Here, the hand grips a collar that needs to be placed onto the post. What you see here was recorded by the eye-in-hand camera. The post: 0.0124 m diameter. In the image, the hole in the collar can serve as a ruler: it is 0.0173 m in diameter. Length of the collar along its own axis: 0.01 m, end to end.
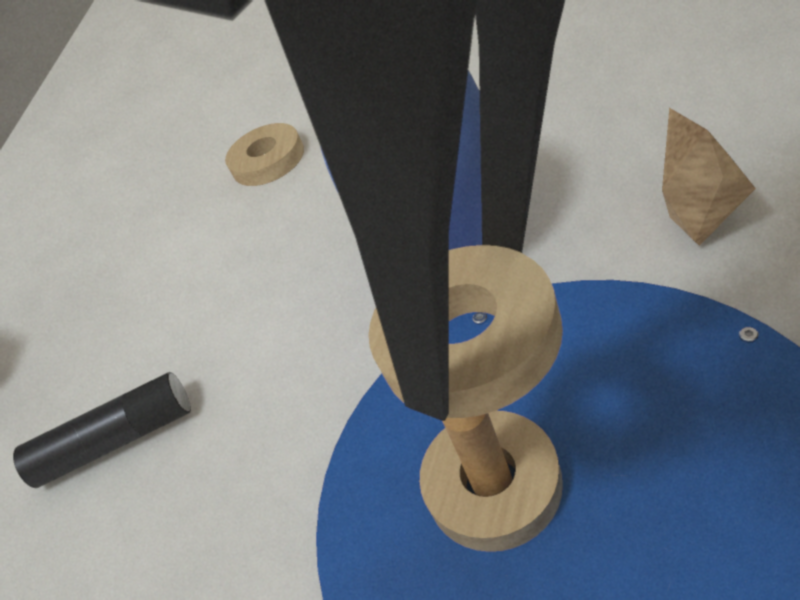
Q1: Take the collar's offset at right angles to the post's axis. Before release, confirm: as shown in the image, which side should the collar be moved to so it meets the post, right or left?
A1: Left
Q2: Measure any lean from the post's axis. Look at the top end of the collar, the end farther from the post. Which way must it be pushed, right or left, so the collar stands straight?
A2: Right
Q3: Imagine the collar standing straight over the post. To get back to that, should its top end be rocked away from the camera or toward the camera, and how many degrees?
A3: Toward the camera, 1.8 degrees.
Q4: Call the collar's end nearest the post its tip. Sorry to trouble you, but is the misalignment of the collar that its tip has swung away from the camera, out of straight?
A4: No
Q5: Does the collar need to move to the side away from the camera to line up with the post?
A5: Yes
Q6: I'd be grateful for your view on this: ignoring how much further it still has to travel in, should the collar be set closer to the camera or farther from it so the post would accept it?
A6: farther
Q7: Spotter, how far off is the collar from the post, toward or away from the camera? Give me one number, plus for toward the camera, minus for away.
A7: +6.5 mm
